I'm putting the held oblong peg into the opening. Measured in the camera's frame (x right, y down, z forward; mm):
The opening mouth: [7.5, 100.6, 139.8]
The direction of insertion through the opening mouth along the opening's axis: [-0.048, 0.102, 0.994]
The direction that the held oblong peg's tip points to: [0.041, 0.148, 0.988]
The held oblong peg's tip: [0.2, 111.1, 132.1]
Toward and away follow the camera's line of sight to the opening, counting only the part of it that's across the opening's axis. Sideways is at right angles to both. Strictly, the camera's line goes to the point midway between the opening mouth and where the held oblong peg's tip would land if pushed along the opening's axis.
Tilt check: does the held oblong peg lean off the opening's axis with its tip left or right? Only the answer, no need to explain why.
right

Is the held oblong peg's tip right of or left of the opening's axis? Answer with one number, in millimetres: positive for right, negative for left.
-8.9

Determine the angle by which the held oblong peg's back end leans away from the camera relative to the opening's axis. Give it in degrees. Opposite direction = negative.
-3

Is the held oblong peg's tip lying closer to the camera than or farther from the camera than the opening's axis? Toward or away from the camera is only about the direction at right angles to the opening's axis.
farther
